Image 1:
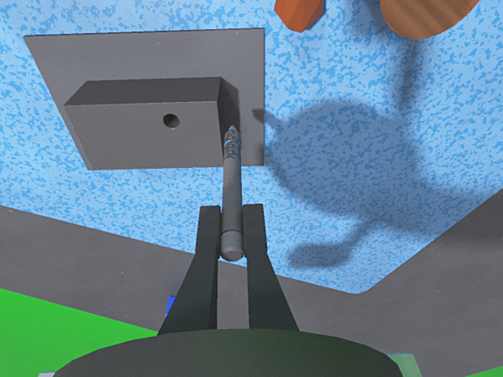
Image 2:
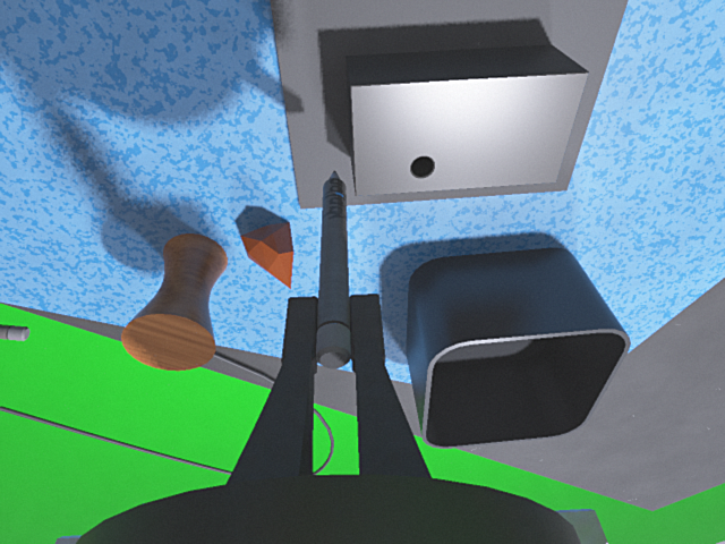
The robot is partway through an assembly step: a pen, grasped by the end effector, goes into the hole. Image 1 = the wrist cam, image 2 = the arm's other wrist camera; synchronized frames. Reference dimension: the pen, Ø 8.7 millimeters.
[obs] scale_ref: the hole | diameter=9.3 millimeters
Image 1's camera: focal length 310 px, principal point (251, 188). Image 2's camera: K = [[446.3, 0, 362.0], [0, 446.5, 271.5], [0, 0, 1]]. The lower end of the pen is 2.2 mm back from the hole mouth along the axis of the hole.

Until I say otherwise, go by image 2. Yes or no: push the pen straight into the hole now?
No. Tilt the pen's tail end 2.1° right, pivoting on its leading end. Move the pen 34.8 mm right and 8.7 mm to the far side. Then guide it straight in.
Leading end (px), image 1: (232, 124)
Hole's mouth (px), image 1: (171, 121)
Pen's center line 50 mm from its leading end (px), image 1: (232, 180)
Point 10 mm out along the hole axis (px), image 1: (167, 130)
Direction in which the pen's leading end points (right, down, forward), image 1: [-0.04, -0.67, 0.74]
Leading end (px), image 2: (334, 171)
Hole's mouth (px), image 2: (422, 167)
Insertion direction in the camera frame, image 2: [-0.08, -0.67, 0.74]
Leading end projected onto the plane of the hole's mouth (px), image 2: (334, 168)
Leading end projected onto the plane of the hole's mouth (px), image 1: (232, 122)

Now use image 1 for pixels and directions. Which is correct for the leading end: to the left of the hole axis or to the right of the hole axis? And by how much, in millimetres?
Right, 34.6 mm

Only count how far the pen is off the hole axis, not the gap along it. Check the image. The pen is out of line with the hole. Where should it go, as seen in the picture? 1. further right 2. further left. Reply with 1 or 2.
2
